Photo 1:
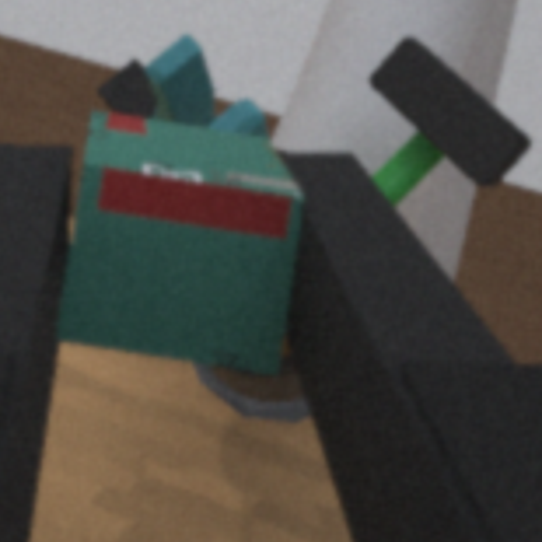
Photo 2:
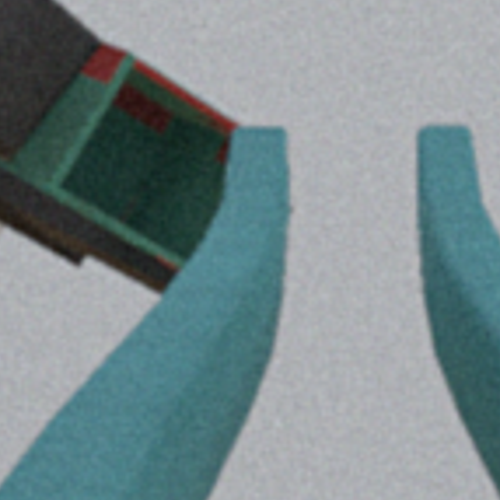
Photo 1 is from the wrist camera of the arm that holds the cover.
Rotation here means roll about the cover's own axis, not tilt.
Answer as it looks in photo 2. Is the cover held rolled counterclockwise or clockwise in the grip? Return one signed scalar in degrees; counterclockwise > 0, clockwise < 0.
+7
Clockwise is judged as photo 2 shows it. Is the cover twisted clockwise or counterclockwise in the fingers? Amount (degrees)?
counterclockwise, 7 degrees
